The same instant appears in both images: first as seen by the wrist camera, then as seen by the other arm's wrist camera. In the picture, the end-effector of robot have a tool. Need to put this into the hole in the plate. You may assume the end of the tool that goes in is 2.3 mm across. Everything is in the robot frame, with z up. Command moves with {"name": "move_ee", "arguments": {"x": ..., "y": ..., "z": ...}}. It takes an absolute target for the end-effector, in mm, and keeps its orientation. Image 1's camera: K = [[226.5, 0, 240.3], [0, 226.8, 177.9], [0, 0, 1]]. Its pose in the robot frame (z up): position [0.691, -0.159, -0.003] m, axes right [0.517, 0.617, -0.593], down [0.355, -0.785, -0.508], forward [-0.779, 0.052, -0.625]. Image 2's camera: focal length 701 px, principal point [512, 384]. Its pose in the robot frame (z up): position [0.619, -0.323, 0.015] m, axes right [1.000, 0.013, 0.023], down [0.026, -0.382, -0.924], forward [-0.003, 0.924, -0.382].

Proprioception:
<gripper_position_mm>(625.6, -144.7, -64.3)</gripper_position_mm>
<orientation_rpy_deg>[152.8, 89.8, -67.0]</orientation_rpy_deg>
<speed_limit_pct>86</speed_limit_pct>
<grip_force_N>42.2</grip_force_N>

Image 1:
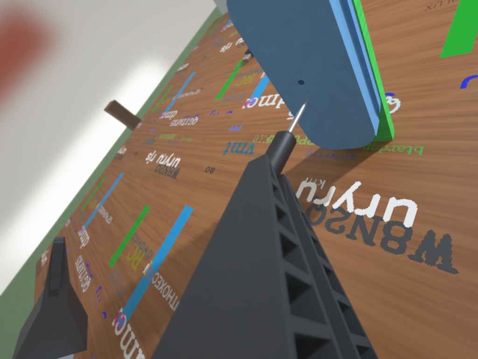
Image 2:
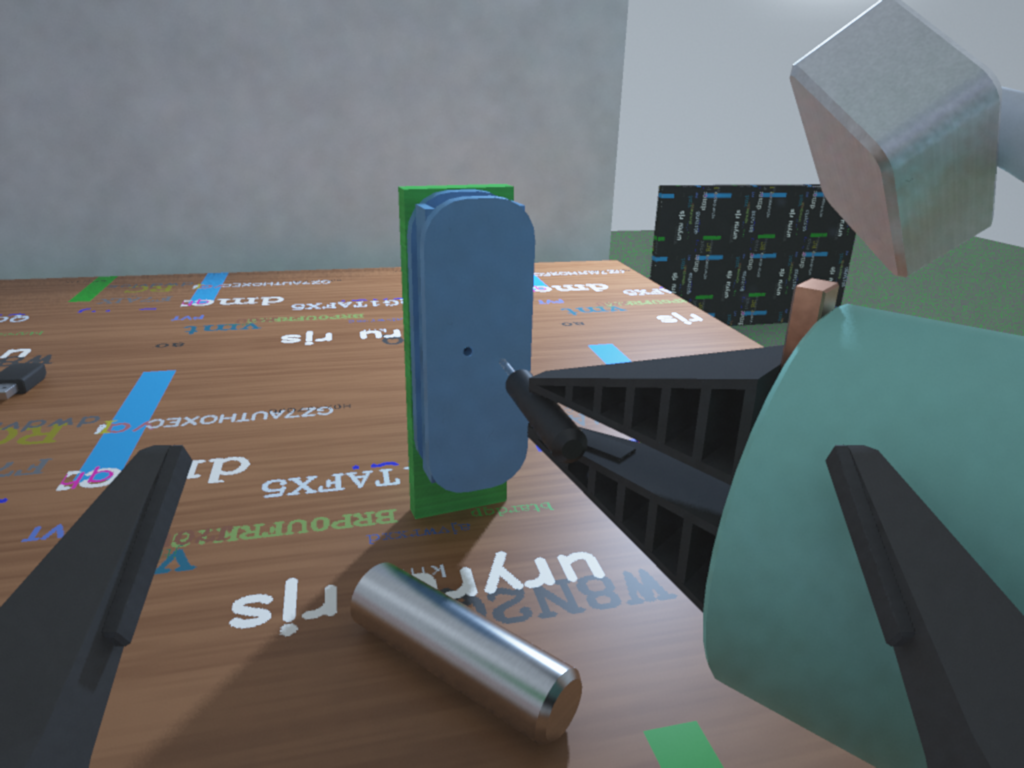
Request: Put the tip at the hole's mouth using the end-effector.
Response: {"name": "move_ee", "arguments": {"x": 614.6, "y": -138.1, "z": -64.7}}
